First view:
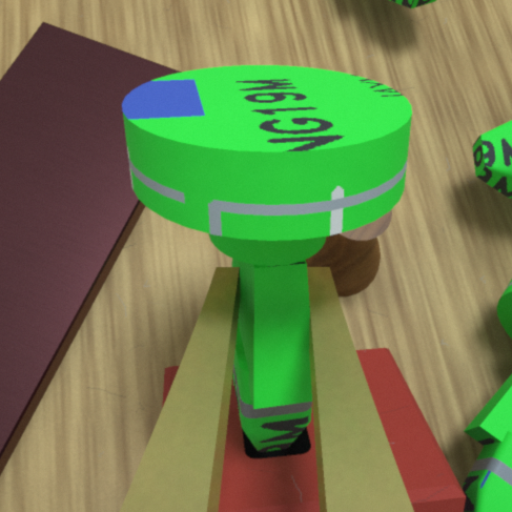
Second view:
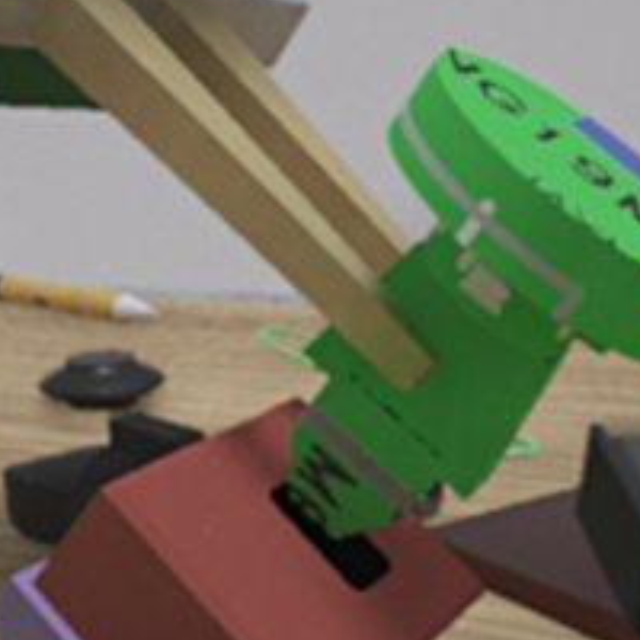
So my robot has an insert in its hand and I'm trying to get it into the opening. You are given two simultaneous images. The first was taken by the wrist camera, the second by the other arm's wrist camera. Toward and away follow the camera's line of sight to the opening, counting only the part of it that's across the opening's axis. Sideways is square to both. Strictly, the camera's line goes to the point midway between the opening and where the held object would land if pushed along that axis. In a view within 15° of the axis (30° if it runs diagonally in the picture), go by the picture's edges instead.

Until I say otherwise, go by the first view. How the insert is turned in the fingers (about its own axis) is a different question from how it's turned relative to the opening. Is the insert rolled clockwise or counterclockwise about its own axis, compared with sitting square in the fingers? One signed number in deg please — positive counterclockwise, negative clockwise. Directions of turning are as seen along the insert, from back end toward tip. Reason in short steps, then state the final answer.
Across its tip, its midline runs from (252, 432) to (285, 427)
Square in the fingers, that would run from (252, 430) to (285, 430)
So it's rolled about 11° counterclockwise
Answer: 11
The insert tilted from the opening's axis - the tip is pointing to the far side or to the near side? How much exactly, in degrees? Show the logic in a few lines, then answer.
If it were straight, the insert would be seen about 48° from end-on
It's seen about 46° from end-on
Its back end leans 48 - 46 = 2° to the near side, so its tip points to the far side
Answer: 2° to the far side
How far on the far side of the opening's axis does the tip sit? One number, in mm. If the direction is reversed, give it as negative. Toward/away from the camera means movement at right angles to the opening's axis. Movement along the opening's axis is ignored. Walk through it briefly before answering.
The first view: tip at (269, 430), opening at (272, 418)
The second view: tip at (320, 507), opening at (330, 530)
Let g be the gap along the axis, d the offset away from the first view's camera, and s the offset to the right in the first view
s ≈ -0.8 mm
In the first view it looks -2.2 mm out along the axis: 0.75 g + 0.66 d = -2.2
In the second view it looks -3.7 mm across the axis (right is positive): 0.97 d - 0.24 s = -3.7
Solving: g = 0.6 mm, d = -4.0 mm
Answer: -4.0
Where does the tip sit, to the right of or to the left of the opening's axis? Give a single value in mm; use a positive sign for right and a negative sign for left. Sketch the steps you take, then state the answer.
Tip at (269, 430), opening at (272, 418)
Gap along the axis ≈ 0.7 mm
Pushed straight in, it lands at (269, 432)
Its miss has a component of 3.7 px left
Scale that way ≈ 4.78 px/mm
Offset = 3.7 / 4.78 = 0.8 mm
Answer: -0.8
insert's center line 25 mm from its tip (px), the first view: (268, 330)
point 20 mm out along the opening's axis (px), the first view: (271, 340)
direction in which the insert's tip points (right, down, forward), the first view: [0.00, 0.89, 0.46]
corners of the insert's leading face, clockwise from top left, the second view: (284, 491), (304, 477), (354, 524), (336, 539)
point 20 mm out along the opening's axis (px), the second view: (405, 449)
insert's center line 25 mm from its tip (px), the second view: (408, 399)
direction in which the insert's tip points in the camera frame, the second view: [-0.49, 0.68, 0.55]
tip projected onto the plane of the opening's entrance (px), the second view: (317, 510)
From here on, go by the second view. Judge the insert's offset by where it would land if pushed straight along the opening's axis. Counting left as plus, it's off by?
3.7 mm
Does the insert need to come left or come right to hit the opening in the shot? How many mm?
Right, 3.7 mm
